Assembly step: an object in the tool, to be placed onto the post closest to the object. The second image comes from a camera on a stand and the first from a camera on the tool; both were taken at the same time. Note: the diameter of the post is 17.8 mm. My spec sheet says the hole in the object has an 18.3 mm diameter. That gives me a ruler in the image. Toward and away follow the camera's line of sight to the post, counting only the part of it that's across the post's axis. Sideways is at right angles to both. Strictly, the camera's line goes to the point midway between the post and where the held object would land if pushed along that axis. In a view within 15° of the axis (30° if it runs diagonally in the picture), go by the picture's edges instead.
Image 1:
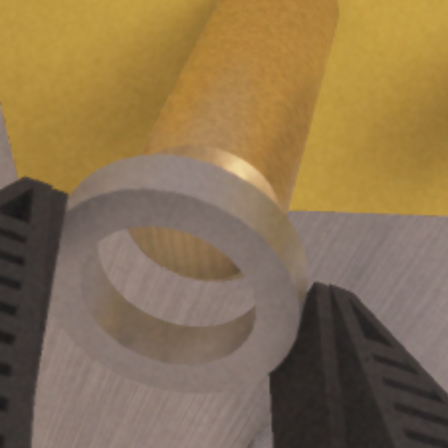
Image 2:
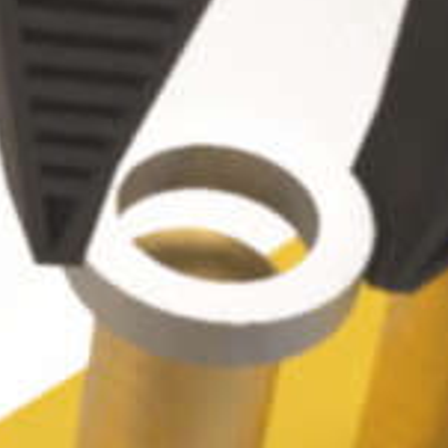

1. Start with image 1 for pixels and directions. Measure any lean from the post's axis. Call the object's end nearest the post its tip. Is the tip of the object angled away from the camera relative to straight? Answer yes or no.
no
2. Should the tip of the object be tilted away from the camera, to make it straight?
Yes
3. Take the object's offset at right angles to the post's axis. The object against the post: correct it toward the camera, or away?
toward the camera
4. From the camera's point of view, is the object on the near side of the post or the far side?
The far side.
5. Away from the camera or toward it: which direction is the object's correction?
Toward the camera.
